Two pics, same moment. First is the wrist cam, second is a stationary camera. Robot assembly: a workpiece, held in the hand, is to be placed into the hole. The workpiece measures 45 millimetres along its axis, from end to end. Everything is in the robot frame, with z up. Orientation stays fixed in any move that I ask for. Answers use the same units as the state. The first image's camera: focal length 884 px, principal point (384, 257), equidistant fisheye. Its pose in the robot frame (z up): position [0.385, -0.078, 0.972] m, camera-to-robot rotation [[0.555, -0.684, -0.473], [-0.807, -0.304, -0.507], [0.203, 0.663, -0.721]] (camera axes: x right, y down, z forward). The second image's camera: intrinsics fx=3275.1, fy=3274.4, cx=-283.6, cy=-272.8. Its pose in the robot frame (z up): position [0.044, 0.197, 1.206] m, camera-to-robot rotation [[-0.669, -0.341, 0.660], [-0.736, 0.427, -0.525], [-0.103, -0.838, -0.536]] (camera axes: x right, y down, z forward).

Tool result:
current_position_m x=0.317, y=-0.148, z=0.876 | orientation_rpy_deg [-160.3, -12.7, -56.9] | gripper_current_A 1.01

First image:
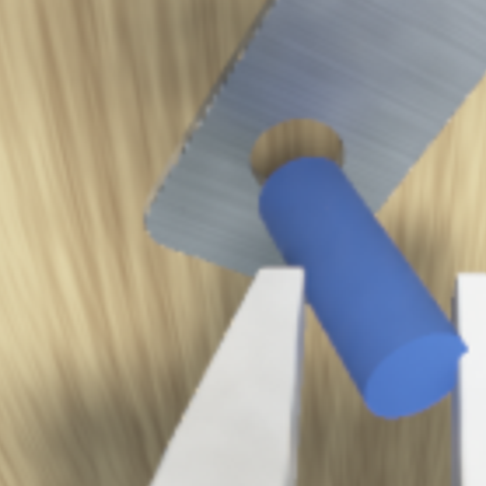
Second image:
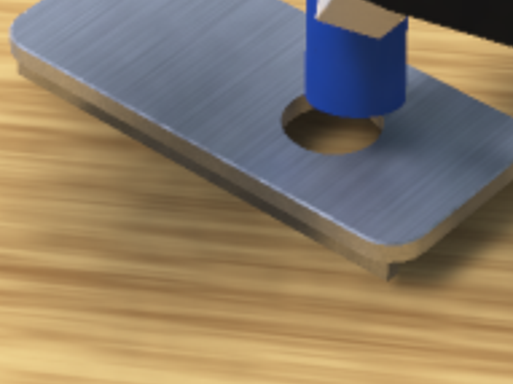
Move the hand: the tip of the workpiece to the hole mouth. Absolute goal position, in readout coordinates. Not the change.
x=0.320, y=-0.146, z=0.870
